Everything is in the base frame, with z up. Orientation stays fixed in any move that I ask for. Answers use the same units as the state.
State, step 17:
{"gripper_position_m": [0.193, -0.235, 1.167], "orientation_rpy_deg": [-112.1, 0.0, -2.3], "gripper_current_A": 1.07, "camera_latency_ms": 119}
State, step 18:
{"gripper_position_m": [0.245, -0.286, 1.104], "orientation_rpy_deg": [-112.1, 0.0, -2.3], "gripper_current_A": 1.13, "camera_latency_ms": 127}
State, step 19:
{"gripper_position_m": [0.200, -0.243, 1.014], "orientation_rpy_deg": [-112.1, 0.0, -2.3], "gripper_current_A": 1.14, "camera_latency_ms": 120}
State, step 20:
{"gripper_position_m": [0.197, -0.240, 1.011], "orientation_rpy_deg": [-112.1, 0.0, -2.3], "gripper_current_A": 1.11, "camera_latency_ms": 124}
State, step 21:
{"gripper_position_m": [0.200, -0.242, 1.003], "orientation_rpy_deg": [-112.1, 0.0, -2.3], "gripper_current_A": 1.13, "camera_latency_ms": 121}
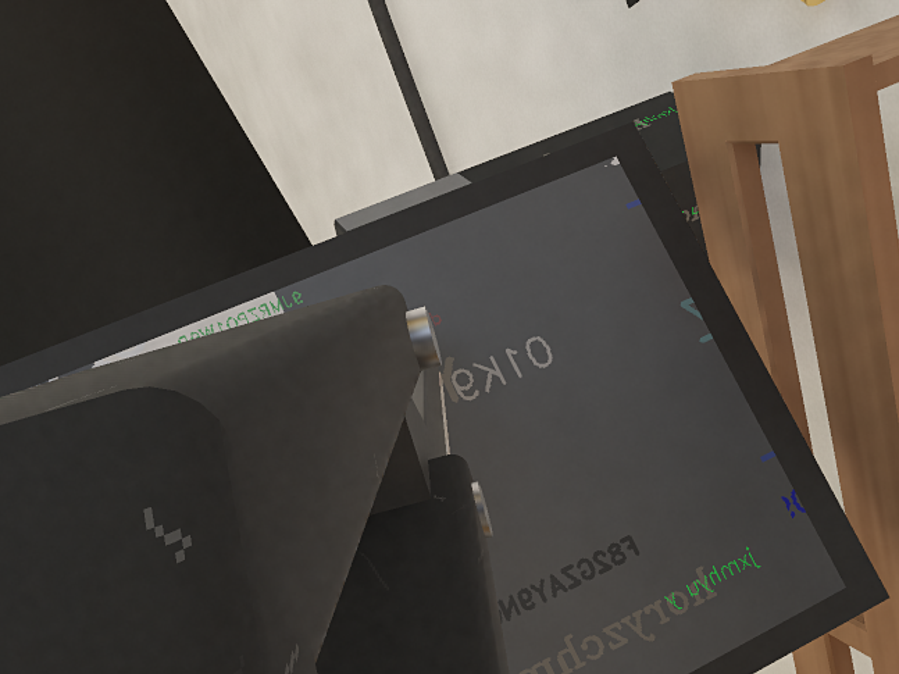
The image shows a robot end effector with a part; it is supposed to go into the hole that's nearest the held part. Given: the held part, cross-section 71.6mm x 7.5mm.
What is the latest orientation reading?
[-112.1, 0.0, -2.3]

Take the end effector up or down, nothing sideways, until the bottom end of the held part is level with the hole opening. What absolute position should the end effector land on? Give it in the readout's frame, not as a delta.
[0.200, -0.242, 0.996]

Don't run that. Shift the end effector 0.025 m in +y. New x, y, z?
[0.200, -0.217, 1.003]

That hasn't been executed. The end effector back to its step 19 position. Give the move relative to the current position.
[0.000, -0.001, 0.011]
